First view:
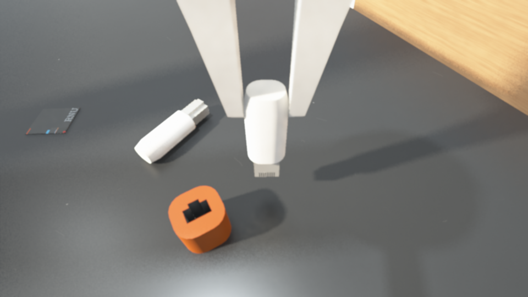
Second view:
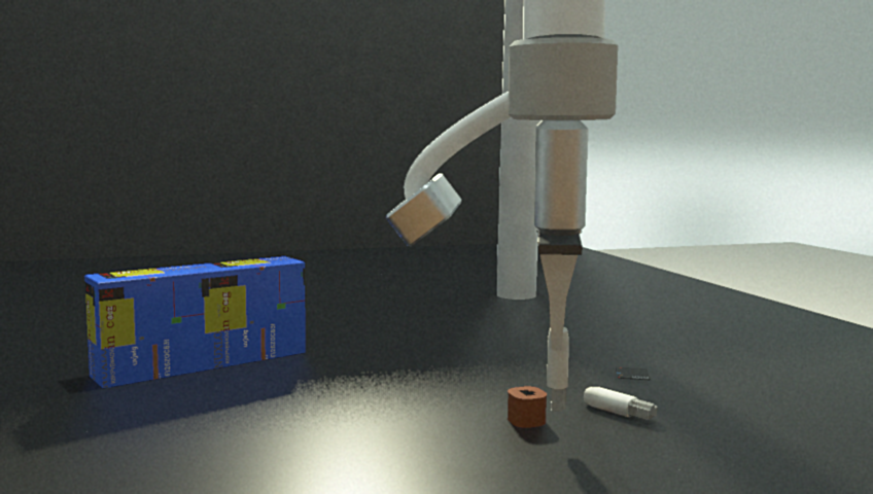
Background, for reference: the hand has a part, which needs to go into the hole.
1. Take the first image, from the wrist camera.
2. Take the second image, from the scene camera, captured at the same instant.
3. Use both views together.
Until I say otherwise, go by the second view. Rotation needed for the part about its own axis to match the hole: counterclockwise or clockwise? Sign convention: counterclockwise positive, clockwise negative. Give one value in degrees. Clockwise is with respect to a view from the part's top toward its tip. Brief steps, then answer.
Across its tip, its midline runs from (549, 407) to (563, 408)
Matched to the hole, that would run from (550, 409) to (562, 407)
So it's rolled about 29° clockwise
Answer: 29

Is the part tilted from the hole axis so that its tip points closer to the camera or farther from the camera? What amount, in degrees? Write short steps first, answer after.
If it were straight, the part would be seen about 71° from end-on
It's seen about 68° from end-on
Its top leans 71 - 68 = 3° closer to the camera, so its tip points farther from the camera
Answer: Farther, 3°

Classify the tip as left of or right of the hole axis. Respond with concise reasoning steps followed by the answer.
Tip at (556, 408), hole at (526, 392)
Gap along the axis ≈ 1.8 mm
Pushed straight in, it lands at (556, 410)
Its miss has a component of 30.4 px right
Scale that way ≈ 1.56 px/mm
Offset = 30.4 / 1.56 = 19.5 mm
Answer: Right

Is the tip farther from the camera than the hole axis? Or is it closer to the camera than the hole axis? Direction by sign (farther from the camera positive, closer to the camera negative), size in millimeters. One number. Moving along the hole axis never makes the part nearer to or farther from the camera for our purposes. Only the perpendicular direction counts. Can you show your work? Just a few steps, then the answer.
The second view: tip at (556, 408), hole at (526, 392)
The first view: tip at (266, 171), hole at (196, 211)
Let g be the gap along the axis, d the offset away from the second view's camera, and s the offset to the right in the second view
s ≈ 19.5 mm
In the second view it looks -8.5 mm out along the axis: 0.95 g + 0.32 d - 0.01 s = -8.5
In the first view it looks 37.5 mm across the axis (right is positive): -0.83 d + 0.56 s = 37.5
Solving: g = 2.0 mm, d = -32.0 mm
Answer: -32.0
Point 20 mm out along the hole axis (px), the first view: (184, 189)
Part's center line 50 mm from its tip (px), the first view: (265, 92)
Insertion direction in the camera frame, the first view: [0.06, 0.62, 0.78]
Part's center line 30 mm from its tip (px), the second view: (557, 362)
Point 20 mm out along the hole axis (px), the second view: (527, 363)
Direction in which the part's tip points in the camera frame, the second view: [0.00, 0.98, 0.18]
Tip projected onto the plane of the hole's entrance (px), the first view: (266, 173)
